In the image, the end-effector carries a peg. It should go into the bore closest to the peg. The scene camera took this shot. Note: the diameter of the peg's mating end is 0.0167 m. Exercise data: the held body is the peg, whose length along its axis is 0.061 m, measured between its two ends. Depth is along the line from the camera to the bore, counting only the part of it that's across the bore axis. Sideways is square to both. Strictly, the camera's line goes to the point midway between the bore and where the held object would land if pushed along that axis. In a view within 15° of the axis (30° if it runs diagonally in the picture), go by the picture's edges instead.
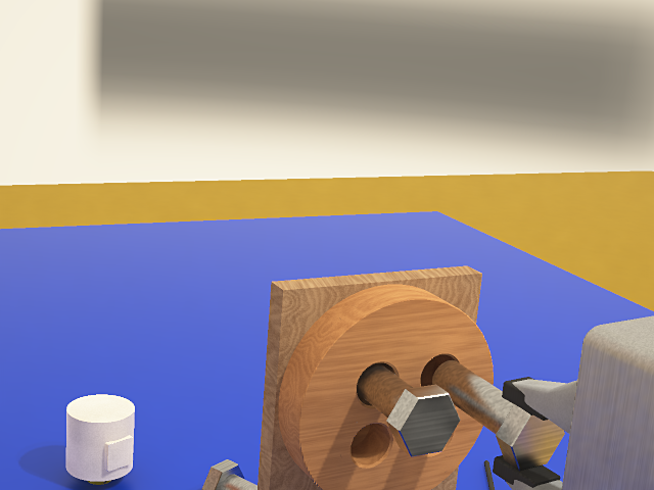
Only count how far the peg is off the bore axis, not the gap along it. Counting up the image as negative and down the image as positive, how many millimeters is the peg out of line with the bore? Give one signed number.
-1.4 mm

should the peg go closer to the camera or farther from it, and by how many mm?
closer to the camera, 2.1 mm

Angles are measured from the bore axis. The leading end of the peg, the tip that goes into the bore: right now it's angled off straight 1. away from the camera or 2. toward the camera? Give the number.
2
